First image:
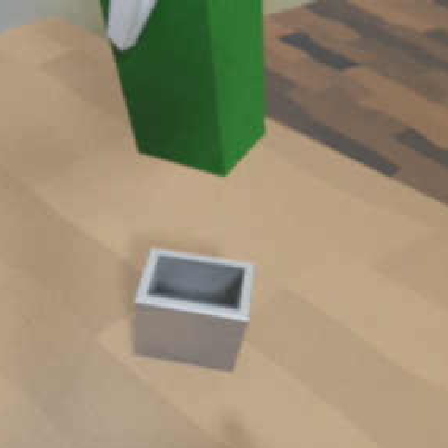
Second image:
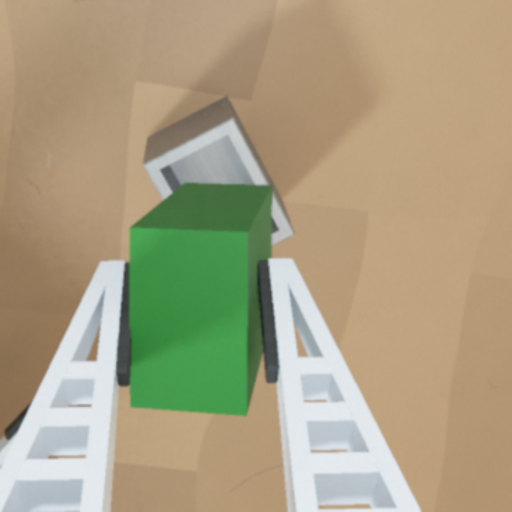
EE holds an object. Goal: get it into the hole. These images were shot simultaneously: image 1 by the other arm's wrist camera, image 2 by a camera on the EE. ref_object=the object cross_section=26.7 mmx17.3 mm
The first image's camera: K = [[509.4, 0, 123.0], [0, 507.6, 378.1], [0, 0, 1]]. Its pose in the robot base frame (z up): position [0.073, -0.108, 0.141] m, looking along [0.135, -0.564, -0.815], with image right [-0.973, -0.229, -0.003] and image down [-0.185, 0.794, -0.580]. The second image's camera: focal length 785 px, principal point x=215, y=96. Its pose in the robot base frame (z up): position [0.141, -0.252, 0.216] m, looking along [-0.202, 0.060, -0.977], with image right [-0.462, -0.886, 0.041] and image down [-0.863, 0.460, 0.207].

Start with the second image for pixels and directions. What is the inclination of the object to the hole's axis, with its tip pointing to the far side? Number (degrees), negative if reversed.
+11
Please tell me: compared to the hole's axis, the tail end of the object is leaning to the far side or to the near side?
Near side
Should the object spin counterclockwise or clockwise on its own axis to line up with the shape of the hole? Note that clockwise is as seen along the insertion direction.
Counterclockwise
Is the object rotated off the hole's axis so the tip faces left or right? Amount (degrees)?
10 deg right
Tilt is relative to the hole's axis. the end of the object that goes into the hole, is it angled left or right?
right
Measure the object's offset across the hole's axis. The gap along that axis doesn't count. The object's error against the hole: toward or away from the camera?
Toward
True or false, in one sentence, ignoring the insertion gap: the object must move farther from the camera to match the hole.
True, it must move farther from the camera.
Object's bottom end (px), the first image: x=199, y=143
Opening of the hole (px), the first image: x=197, y=281
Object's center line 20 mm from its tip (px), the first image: x=188, y=61
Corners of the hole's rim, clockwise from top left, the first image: x=158, y=254, x=245, y=267, x=239, y=310, x=146, y=295
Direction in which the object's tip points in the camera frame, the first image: [0.25, 0.52, 0.81]
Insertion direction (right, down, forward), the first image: [0.00, 0.58, 0.81]
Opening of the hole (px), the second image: x=220, y=200
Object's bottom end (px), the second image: x=227, y=251
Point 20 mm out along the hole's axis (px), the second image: x=224, y=229
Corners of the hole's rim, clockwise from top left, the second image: x=159, y=169, x=228, y=134, x=279, y=230, x=212, y=264
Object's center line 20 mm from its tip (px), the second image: x=211, y=279
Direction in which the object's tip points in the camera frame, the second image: [0.15, -0.05, 0.99]
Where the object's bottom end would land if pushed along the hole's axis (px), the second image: x=218, y=181
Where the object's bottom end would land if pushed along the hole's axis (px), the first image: x=183, y=274
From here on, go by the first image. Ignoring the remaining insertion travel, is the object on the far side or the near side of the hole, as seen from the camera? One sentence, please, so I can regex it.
It is on the far side.
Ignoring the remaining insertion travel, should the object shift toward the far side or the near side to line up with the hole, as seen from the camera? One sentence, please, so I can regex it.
It should shift toward the near side.
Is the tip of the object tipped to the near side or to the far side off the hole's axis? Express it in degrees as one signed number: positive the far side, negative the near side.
+5
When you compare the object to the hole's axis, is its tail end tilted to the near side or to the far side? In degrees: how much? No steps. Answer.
5 deg to the near side
